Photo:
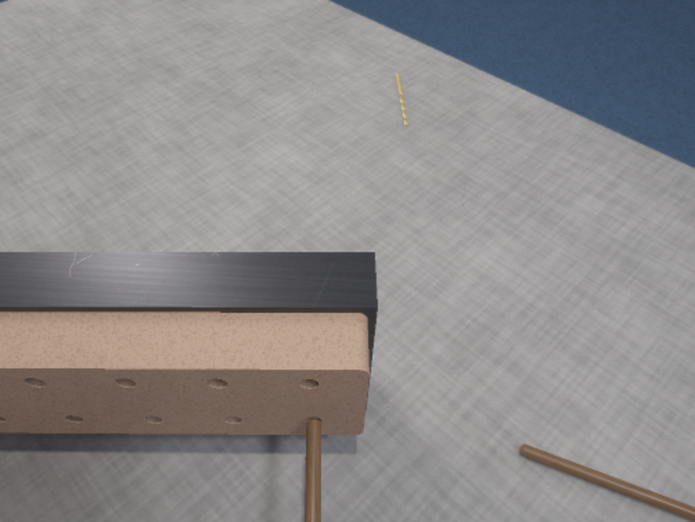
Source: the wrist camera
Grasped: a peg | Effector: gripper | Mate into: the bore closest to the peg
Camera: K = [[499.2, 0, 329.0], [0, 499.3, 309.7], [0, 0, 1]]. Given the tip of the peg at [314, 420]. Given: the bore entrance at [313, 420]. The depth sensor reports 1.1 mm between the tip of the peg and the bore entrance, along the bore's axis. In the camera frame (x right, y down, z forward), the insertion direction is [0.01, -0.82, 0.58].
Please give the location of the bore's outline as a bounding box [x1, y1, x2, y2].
[304, 417, 321, 423]
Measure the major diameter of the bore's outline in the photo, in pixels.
16 px
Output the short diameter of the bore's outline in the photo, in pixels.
7 px
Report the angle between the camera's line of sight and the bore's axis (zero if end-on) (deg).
67 deg
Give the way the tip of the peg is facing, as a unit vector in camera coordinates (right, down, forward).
[0.00, -0.85, 0.52]
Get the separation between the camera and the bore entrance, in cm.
16.9 cm
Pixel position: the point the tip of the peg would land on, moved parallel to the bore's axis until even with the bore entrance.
[314, 417]
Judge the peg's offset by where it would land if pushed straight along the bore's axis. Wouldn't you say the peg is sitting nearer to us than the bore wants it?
Yes
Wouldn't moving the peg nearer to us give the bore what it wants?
No
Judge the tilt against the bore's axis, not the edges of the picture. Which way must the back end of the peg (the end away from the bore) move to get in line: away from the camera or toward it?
Toward it
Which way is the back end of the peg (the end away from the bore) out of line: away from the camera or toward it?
Away from the camera
